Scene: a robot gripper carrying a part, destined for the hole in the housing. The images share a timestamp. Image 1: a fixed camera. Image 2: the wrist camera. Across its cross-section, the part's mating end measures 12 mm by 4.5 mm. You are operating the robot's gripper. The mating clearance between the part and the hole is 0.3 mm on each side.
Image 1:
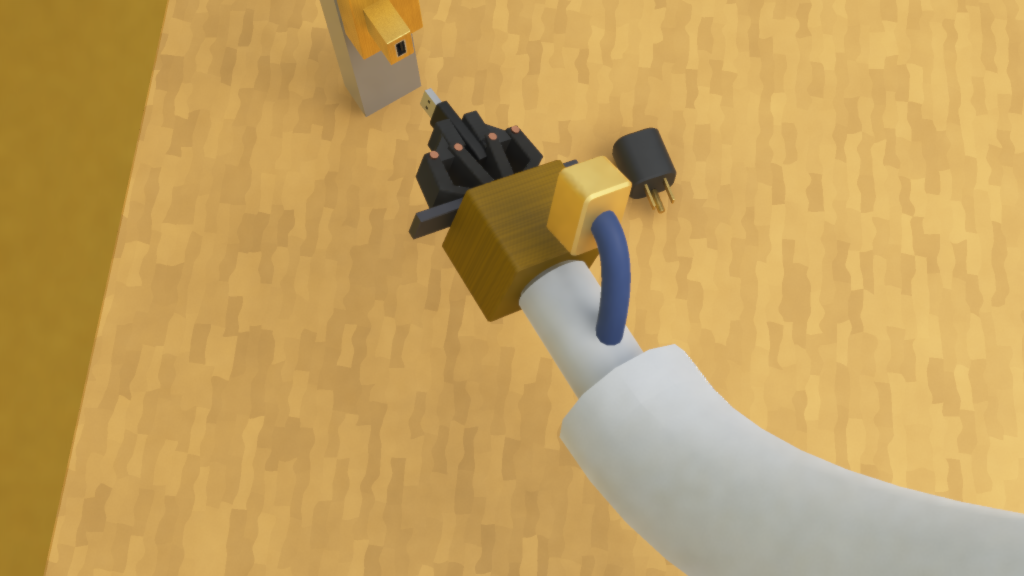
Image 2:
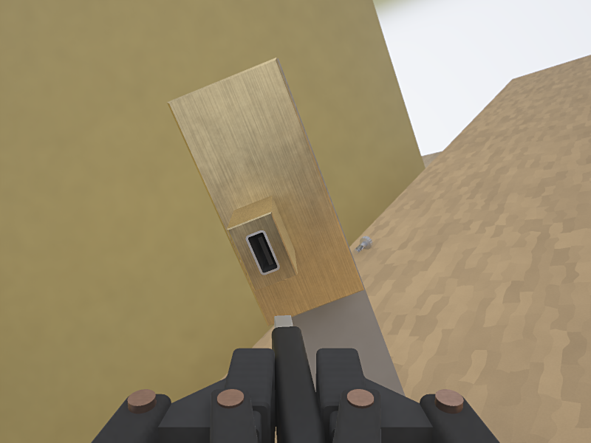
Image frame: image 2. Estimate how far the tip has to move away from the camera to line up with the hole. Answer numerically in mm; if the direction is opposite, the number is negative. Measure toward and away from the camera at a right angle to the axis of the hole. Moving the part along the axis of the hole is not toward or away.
-15.5
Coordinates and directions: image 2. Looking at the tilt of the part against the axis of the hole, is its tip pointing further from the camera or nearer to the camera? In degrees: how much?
0 degrees
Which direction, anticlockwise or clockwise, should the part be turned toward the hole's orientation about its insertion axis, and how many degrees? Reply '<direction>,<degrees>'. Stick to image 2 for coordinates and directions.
anticlockwise,21
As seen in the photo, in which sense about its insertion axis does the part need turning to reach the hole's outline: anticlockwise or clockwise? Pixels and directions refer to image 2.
anticlockwise
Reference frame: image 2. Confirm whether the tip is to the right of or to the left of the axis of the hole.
right
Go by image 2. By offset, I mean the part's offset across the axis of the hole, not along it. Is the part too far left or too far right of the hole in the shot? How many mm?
Right, 6.0 mm
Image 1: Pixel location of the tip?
(425, 95)
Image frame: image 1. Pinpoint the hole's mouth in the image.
(400, 48)
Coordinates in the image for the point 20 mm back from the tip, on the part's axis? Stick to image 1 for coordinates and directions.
(446, 122)
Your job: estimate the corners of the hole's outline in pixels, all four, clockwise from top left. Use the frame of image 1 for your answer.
(395, 44), (403, 40), (406, 52), (398, 56)
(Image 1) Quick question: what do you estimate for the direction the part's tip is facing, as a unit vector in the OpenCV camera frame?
[-0.59, -0.77, 0.27]
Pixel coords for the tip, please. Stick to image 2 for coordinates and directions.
(282, 335)
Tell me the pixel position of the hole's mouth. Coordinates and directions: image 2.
(262, 252)
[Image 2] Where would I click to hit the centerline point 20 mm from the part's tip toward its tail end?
(289, 379)
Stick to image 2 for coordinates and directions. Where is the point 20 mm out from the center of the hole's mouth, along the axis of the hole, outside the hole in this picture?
(261, 276)
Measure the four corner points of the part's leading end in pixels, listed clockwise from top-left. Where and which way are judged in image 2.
(274, 315), (291, 314), (291, 354), (274, 355)
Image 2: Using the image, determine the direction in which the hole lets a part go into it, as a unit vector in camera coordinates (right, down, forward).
[-0.04, -0.25, 0.97]
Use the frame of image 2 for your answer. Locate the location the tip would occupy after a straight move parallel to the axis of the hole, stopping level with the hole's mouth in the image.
(281, 299)
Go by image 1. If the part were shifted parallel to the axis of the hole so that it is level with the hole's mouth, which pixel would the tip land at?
(403, 64)
